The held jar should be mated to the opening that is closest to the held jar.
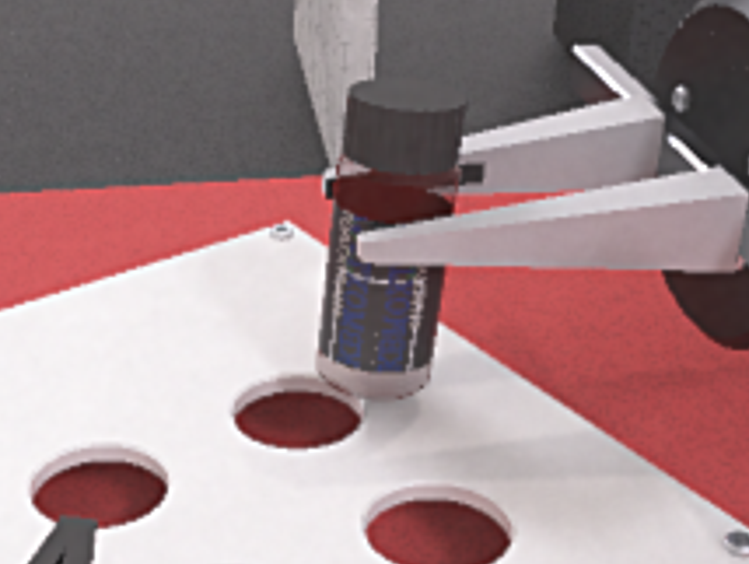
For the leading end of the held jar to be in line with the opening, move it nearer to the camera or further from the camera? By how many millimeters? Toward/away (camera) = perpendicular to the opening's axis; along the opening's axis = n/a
nearer, 3.7 mm

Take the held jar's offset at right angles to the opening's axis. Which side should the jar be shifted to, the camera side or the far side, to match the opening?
The camera side, 3.7 mm.

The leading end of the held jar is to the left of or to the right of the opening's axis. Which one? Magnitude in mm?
right, 15.5 mm

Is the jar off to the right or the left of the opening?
It's off to the right.

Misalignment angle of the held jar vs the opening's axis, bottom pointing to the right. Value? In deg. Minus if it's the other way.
-5

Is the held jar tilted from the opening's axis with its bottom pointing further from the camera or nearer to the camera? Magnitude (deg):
nearer, 6°

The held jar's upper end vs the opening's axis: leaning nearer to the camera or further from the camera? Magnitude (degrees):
further, 6°

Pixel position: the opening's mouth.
(297, 409)

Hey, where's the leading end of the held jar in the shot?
(371, 379)

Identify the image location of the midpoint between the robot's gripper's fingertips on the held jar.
(340, 215)

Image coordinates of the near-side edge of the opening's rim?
(295, 447)

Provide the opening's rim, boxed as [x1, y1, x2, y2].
[231, 374, 363, 447]

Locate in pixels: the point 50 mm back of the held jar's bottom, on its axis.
(401, 147)

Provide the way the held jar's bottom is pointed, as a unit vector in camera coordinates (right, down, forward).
[-0.05, 0.86, 0.50]

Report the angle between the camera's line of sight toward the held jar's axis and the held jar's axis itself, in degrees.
64°

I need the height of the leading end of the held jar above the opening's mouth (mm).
5.6 mm

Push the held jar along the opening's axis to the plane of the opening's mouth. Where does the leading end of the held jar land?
(370, 401)
